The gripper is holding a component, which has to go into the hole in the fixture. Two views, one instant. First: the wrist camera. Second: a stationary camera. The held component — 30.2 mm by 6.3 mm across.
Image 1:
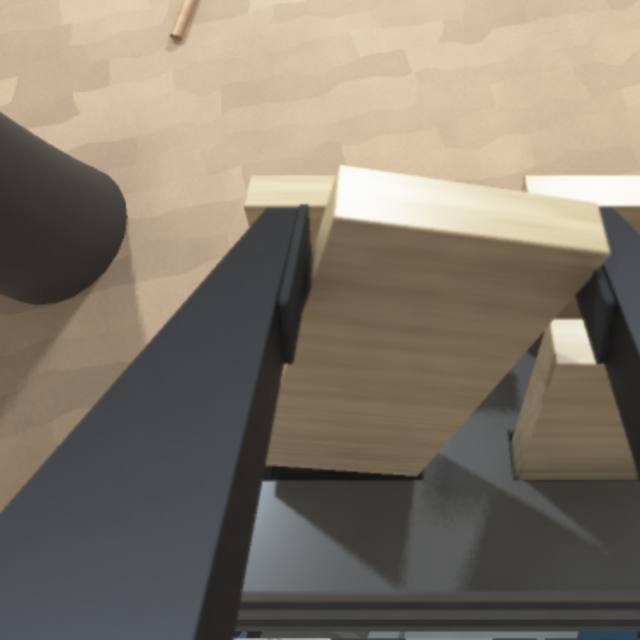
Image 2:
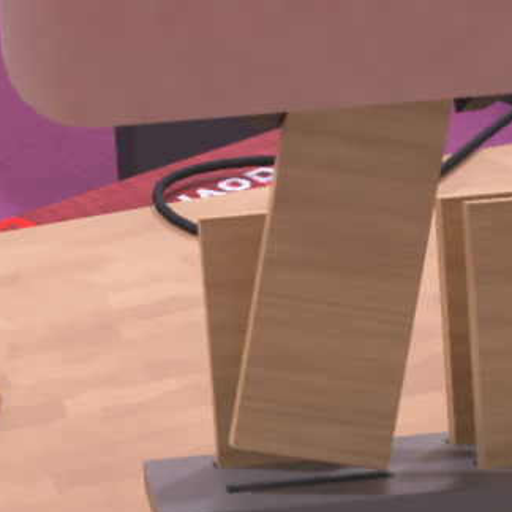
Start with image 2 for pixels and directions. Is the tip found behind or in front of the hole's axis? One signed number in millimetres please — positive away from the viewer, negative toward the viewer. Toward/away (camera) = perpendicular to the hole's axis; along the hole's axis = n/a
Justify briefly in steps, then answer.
Image 2: tip at (307, 457), hole at (308, 481)
Image 1: tip at (338, 450), hole at (340, 455)
Let g be the gap along the axis, d the offset away from image 2's camera, and s the offset to the right in image 2
s ≈ 0.1 mm
In image 2 it looks 4.6 mm out along the axis: 0.98 g + 0.2 d = 4.6
In image 1 it looks 0.8 mm out along the axis: 0.27 g + 0.87 d - 0.4 s = 0.8
Solving: g = 4.8 mm, d = -0.5 mm
Answer: -0.5
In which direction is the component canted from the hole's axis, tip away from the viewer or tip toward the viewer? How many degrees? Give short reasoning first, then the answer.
If it were straight, the component would be seen about 79° from end-on
It's seen about 81° from end-on
Its rear end leans 81 - 79 = 2° away from the viewer, so its tip points toward the viewer
Answer: 2° toward
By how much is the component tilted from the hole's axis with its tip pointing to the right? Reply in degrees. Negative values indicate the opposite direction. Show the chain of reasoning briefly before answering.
Tip at (307, 457)
50 mm back along its center line: (352, 197)
If it were straight, that would be at (288, 195)
The difference has a component of 63.0 px to the right
At about 5.33 px/mm, that's 63.0 / 5.33 = 11.8 mm
Its rear end leans asin(11.8 / 50) = 14° that way, so its tip points to the left
Answer: -14
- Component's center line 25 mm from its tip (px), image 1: (365, 403)
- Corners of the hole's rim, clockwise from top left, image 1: (262, 432), (421, 432), (422, 478), (255, 478)
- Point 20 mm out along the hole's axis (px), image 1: (333, 417)
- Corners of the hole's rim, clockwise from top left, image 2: (225, 485), (385, 469), (393, 477), (230, 493)
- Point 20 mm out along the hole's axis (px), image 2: (301, 378)
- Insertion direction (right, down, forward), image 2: [0.08, 0.99, 0.15]
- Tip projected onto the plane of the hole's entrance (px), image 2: (309, 481)
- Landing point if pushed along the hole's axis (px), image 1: (340, 458)
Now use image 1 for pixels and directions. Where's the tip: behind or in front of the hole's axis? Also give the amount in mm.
0.5 mm in front
